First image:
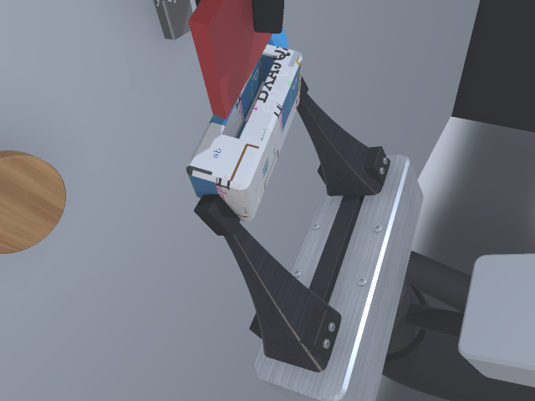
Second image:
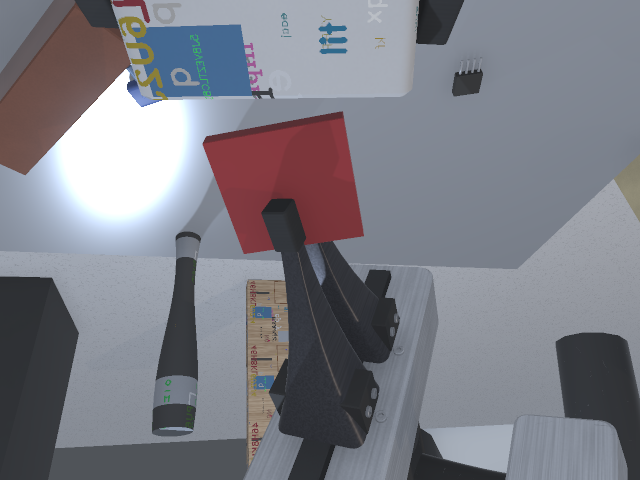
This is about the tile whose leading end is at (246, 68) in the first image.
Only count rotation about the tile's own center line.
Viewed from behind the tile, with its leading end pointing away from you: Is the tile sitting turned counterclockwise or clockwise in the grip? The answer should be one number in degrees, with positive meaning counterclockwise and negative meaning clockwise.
-19
